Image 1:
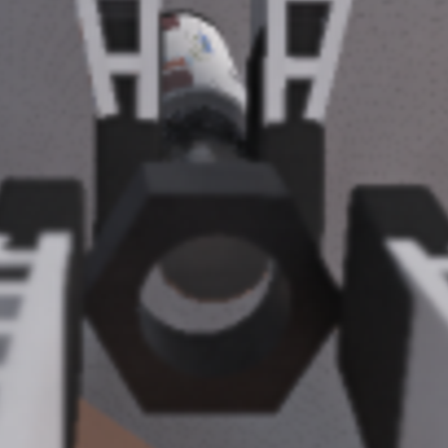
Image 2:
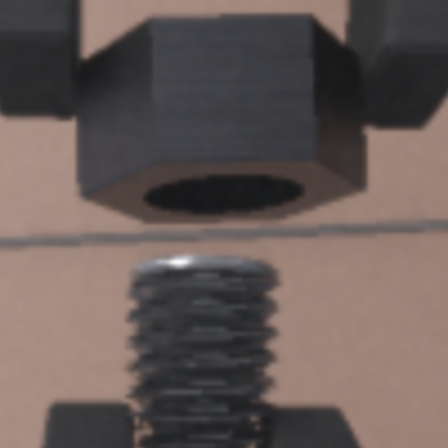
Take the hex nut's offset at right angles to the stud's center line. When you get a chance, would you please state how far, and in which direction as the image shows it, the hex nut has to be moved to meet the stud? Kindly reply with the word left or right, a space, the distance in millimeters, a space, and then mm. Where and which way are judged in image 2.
left 1 mm
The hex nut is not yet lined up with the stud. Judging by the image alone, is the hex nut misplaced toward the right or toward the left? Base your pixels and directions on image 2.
Toward the right
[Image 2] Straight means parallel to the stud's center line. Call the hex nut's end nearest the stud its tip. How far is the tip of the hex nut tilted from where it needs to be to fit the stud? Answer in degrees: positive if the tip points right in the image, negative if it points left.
+3°
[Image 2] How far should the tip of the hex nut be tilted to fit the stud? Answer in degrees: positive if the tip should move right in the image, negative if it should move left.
-3°
